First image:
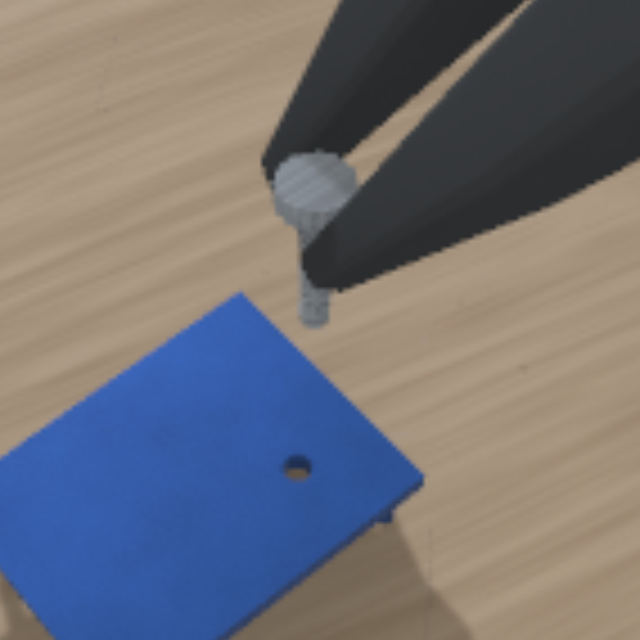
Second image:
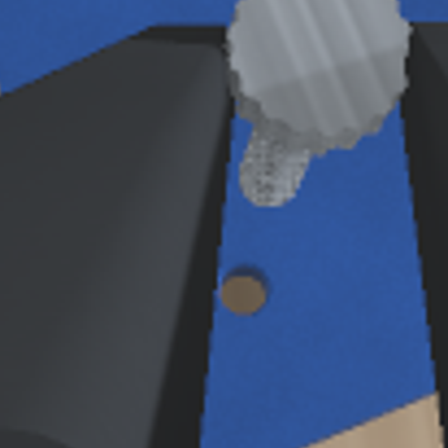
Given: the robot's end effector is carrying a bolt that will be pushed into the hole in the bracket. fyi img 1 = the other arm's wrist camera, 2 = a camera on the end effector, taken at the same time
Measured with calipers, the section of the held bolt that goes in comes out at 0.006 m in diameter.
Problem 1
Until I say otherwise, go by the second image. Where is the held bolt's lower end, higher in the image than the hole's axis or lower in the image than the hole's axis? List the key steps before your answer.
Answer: Leading end at [268, 178], hole at [243, 289]
Gap along the axis ≈ 60.7 mm
Pushed straight in, it lands at [243, 306]
Its miss has a component of 17.1 px down in the image
Scale that way ≈ 7.64 px/mm
Offset = 17.1 / 7.64 = 2.2 mm
So: Lower
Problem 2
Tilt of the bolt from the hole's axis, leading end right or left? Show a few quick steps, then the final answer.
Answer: Leading end at [268, 178]
30 mm back along its center line: [308, 77]
If it were straight, that would be at [287, 76]
The difference has a component of 21.0 px right
At about 12.38 px/mm, that's 21.0 / 12.38 = 1.7 mm
Its top leans asin(1.7 / 30) = 3° that way, so its leading end points left
So: Left
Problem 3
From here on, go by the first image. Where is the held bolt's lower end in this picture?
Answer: [314, 317]
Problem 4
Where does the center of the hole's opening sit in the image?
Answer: [297, 467]
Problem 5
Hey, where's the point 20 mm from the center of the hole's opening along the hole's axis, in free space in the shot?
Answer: [299, 425]
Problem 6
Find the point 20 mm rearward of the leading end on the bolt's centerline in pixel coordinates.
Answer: [315, 249]
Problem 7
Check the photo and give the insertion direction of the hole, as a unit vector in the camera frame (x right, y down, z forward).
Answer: [0.03, 0.43, 0.90]
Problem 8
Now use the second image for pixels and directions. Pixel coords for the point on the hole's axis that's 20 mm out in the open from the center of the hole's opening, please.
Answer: [249, 253]
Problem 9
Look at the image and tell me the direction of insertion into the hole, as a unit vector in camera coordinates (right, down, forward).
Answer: [-0.09, 0.34, 0.94]
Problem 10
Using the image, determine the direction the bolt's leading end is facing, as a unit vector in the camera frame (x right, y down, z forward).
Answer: [-0.15, 0.34, 0.93]
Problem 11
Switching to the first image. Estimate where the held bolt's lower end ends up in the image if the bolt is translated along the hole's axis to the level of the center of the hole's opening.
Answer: [306, 464]
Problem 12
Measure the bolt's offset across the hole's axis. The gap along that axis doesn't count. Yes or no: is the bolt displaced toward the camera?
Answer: No
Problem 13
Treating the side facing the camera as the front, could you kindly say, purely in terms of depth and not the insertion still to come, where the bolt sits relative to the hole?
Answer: Behind it
